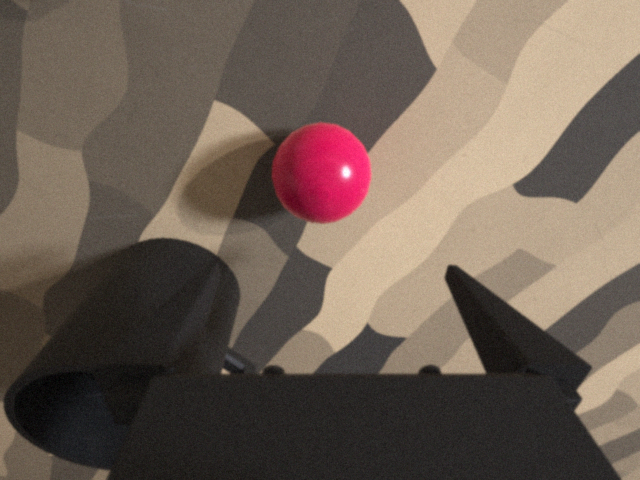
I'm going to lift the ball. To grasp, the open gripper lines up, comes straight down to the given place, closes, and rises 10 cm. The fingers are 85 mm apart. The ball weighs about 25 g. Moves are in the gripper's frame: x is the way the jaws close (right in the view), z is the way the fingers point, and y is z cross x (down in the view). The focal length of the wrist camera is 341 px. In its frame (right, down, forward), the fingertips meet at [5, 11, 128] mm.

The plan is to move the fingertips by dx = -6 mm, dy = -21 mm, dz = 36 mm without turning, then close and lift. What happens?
It's held firmly, and lifts cleanly.
